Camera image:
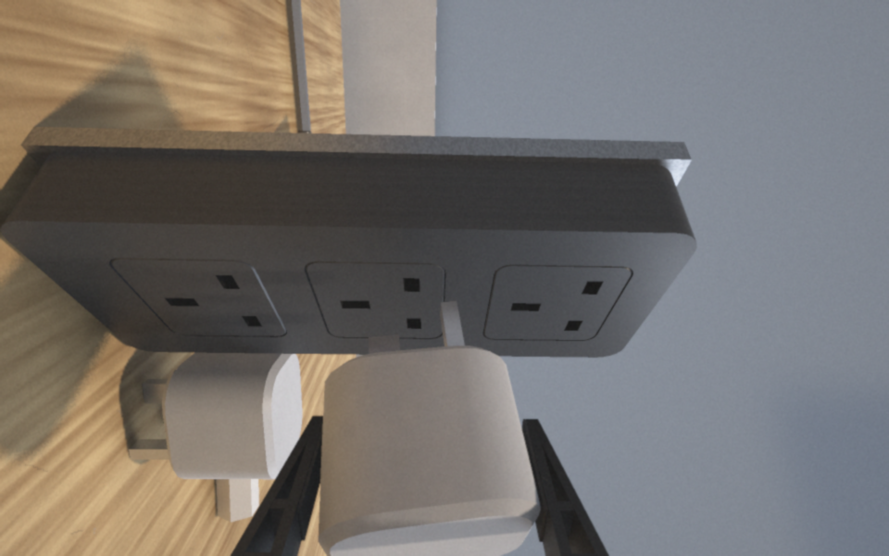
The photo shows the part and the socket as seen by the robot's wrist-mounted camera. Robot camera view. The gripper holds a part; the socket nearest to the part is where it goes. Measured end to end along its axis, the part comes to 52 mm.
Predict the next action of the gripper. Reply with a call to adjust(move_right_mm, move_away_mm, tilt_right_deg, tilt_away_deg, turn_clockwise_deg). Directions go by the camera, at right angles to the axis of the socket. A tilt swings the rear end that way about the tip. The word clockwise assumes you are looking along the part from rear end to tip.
adjust(-9.3, 7.0, -6, 8, -1)
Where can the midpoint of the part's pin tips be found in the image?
(411, 336)
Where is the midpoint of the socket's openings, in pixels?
(380, 305)
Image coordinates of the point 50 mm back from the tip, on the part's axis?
(431, 536)
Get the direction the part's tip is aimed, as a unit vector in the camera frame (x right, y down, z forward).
[-0.13, -0.74, 0.66]
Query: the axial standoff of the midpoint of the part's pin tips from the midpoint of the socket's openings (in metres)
0.013 m
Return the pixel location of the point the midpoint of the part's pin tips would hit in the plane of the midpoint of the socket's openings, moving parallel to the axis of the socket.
(413, 294)
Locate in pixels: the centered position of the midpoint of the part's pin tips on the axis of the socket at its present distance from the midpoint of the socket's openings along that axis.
(377, 345)
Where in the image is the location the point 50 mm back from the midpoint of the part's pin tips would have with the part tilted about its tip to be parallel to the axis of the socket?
(402, 544)
